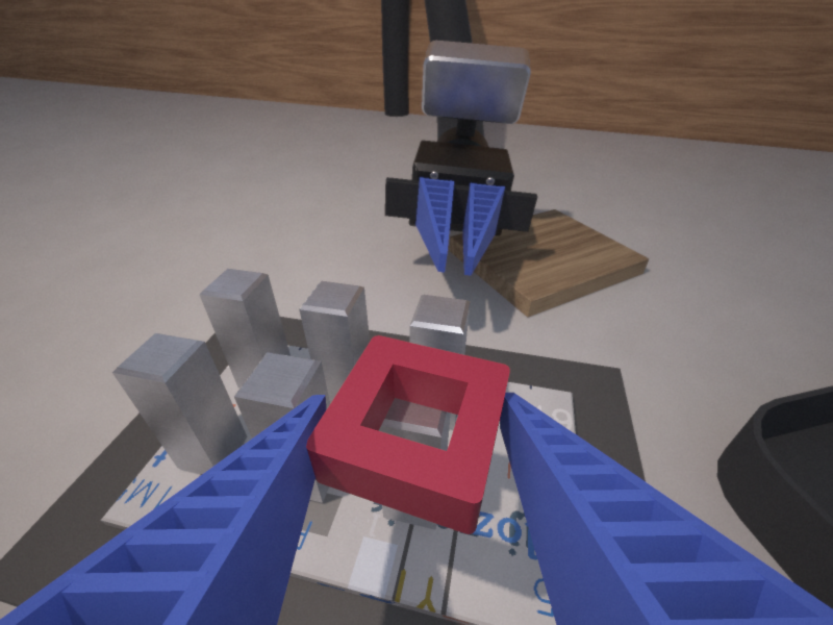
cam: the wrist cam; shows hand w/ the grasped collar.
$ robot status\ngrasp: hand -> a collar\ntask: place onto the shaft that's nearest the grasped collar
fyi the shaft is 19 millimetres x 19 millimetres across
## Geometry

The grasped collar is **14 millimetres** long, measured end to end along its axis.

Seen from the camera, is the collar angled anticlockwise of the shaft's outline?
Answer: No
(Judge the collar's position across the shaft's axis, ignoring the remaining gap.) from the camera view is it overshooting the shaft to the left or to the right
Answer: to the right
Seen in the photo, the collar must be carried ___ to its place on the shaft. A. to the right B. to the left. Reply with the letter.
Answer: B
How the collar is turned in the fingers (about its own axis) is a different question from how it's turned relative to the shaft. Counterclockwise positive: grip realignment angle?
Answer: +20°
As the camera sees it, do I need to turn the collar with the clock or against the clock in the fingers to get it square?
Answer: against
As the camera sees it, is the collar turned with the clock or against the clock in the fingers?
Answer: with
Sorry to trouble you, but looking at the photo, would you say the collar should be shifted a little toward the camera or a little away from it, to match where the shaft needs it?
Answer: away
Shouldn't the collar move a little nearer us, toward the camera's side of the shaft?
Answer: No
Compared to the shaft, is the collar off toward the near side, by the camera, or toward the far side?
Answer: Toward the near side, 12.3 mm.
